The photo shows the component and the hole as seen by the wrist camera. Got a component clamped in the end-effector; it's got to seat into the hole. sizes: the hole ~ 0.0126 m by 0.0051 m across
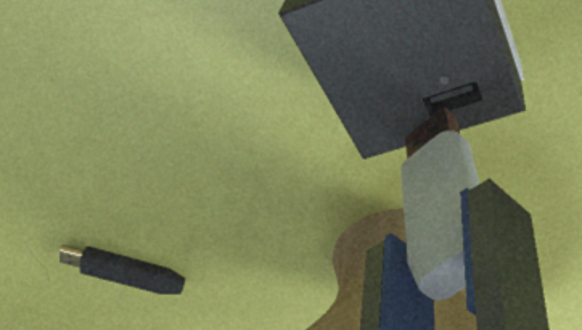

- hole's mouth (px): (452, 99)
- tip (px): (430, 128)
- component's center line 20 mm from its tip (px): (438, 180)
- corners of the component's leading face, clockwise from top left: (404, 137), (444, 105), (456, 118), (417, 149)
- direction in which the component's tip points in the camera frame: [-0.10, -0.62, 0.78]
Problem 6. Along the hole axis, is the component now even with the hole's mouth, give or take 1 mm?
yes
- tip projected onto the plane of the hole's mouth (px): (430, 125)
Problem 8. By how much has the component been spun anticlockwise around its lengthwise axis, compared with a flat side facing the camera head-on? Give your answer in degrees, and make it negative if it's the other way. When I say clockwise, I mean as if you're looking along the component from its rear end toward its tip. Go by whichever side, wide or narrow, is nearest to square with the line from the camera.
34
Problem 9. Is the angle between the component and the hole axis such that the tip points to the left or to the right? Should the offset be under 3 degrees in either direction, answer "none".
left
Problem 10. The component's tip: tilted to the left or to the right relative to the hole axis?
left
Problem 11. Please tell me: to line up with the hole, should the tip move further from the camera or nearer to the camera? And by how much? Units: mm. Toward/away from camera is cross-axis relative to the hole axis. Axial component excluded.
nearer, 7 mm
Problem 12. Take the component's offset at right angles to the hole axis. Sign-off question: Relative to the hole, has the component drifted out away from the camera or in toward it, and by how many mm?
Out away from the camera, 7 mm
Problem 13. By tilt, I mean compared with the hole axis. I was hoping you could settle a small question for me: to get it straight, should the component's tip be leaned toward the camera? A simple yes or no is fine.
Yes
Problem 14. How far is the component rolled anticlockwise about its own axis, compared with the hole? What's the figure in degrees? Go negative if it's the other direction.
20
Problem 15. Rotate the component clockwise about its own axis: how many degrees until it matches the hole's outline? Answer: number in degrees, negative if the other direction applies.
20
